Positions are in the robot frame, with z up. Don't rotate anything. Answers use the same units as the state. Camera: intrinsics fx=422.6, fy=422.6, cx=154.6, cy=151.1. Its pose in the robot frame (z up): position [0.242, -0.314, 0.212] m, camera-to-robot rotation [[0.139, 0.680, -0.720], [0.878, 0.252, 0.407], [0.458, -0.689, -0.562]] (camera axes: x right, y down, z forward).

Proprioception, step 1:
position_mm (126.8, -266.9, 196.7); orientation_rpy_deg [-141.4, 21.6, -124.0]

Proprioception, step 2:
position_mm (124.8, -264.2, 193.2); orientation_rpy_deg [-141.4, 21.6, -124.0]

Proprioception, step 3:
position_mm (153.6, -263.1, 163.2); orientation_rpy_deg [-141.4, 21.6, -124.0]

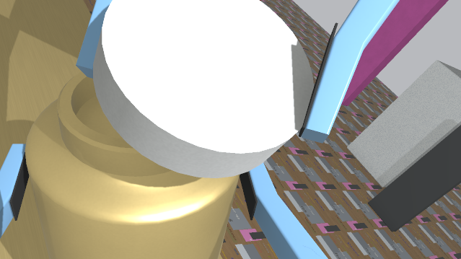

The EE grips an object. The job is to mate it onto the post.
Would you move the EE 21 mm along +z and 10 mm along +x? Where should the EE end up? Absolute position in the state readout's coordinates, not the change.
(163.6, -263.1, 184.2)
